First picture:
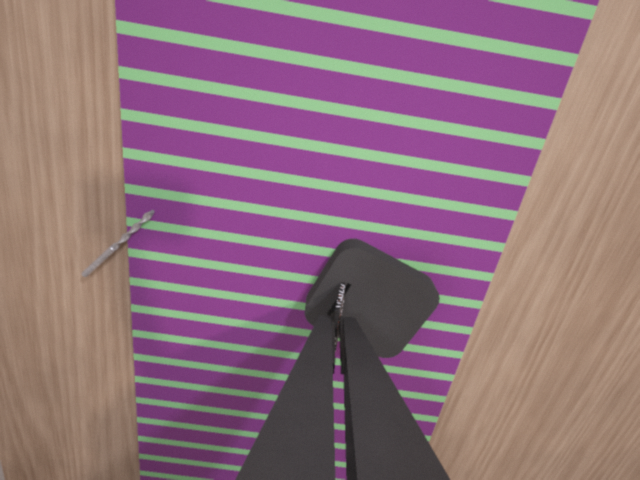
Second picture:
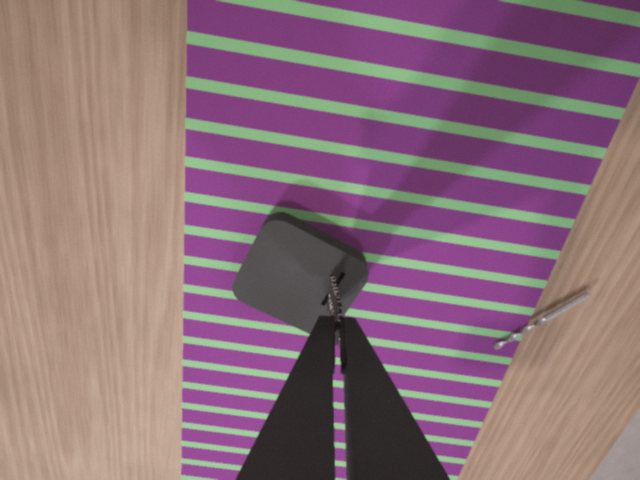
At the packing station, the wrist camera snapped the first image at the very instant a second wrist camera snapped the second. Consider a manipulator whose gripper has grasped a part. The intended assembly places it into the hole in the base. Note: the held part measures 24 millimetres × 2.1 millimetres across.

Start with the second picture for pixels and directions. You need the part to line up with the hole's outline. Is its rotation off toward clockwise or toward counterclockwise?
It's off toward counterclockwise.
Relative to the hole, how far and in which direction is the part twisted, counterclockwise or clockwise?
It's twisted 26° counterclockwise.
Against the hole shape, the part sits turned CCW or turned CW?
CCW
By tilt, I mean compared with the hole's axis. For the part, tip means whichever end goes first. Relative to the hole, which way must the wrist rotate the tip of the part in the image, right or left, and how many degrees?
Right, 7 degrees
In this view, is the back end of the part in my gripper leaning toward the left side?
No
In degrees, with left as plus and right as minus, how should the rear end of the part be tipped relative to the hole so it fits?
+7°
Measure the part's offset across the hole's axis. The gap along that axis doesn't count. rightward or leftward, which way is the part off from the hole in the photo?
leftward
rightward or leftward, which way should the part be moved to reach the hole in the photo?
rightward
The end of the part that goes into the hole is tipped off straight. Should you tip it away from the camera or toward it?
away
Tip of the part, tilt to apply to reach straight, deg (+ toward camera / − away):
-3°
